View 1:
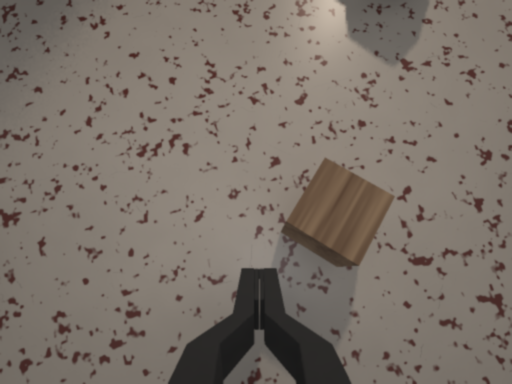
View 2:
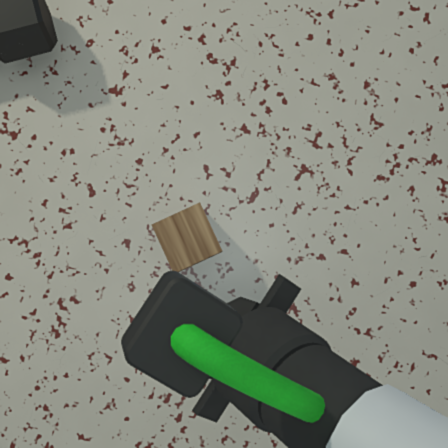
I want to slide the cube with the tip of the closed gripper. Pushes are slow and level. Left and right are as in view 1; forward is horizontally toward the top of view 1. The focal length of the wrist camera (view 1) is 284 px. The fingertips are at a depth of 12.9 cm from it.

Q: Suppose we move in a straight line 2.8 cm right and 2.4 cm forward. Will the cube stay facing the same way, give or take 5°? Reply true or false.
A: true

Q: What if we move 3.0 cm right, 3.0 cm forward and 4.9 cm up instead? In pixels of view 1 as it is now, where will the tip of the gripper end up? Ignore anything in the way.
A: (353, 190)

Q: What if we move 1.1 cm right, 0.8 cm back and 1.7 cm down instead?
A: (280, 299)

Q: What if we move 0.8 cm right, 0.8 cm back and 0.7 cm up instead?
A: (278, 304)

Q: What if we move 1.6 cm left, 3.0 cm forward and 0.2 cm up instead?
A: (225, 218)

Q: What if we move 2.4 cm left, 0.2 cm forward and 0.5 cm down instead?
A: (209, 278)
